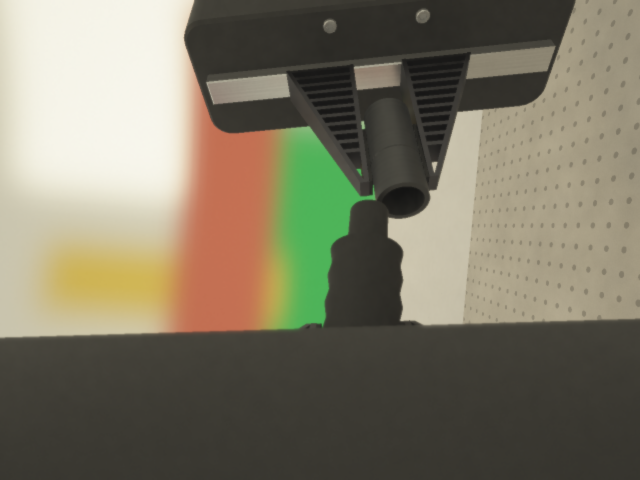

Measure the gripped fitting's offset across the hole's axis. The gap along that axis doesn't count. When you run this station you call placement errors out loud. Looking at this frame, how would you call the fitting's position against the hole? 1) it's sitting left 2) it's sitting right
1
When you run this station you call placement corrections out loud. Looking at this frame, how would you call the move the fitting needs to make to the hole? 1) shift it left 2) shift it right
2
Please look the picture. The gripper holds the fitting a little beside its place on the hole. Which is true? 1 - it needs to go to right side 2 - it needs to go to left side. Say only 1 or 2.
1
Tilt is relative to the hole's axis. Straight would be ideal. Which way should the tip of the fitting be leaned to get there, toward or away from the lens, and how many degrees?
Away from the lens, 3°
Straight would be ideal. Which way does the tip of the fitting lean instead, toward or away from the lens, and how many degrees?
Toward the lens, 3°
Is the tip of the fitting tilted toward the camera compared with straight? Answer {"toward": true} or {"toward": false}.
{"toward": true}
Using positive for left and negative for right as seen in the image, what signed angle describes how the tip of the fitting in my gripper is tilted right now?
-9°
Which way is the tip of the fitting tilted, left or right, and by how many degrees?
Right, 9 degrees
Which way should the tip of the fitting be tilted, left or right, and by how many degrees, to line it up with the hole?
Left, 9 degrees
